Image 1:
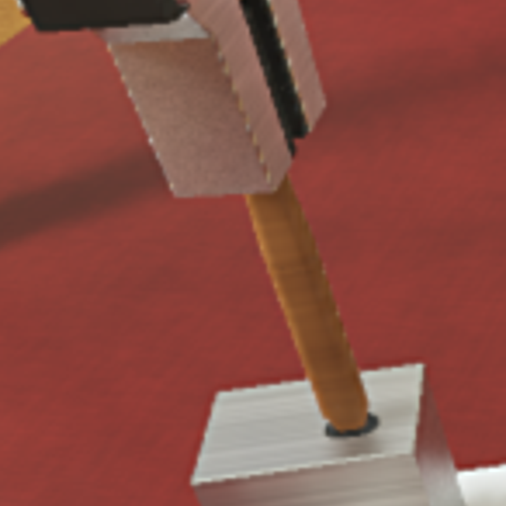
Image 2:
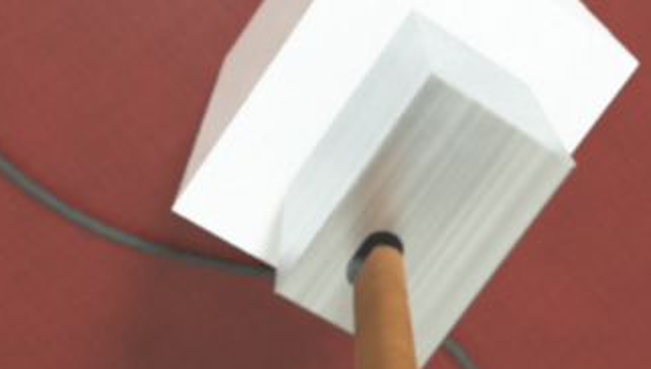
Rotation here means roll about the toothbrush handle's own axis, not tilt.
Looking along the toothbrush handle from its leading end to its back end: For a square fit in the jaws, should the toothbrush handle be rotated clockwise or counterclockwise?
counterclockwise
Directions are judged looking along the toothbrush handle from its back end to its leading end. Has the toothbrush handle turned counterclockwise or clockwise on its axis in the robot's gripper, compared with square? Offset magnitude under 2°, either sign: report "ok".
counterclockwise
